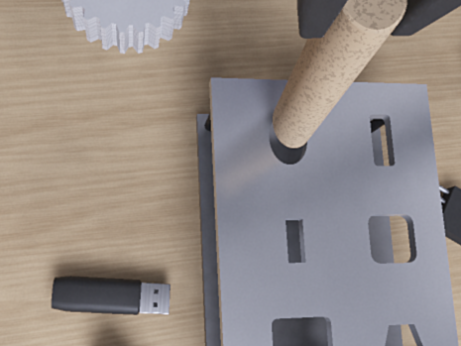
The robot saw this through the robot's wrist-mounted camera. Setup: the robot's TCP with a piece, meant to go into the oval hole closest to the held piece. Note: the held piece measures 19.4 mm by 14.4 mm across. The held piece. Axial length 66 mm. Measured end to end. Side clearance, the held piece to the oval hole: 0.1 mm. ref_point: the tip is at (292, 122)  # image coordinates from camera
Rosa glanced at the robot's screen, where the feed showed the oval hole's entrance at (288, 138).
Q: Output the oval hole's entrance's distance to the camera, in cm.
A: 16.4 cm

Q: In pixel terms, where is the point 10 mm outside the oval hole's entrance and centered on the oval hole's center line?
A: (298, 128)

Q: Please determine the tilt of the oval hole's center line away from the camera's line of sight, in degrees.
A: 28.9°

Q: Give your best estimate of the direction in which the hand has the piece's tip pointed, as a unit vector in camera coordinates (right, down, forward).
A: [0.00, 0.17, 0.99]

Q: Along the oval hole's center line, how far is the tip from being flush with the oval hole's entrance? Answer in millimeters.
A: 5 mm

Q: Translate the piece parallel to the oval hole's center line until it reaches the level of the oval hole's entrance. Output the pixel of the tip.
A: (287, 127)

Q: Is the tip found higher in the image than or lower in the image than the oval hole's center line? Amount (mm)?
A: Higher, 4 mm

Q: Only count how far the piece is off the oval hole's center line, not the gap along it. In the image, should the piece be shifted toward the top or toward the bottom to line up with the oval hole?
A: Toward the bottom

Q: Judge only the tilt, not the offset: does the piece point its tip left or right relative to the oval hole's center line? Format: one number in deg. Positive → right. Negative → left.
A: 7.4

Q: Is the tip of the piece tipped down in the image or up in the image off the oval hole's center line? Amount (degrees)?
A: Down, 1.2°

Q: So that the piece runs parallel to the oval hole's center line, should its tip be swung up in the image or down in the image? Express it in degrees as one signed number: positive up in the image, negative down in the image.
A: 1.2
